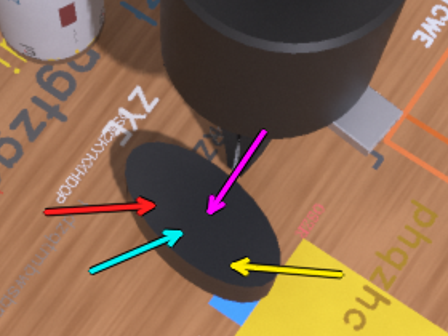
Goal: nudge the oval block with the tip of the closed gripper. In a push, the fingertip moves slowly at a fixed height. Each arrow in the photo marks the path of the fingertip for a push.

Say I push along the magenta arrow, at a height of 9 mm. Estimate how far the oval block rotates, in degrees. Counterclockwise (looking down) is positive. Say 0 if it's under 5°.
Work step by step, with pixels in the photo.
The push goes from (263, 131) to (210, 211).
In the photo, it goes mostly down.
The center of mass is at (201, 223).
The push's line passes through the center of mass.
Pushing down, through the center of mass, slides it with almost no turn.
Answer: 0
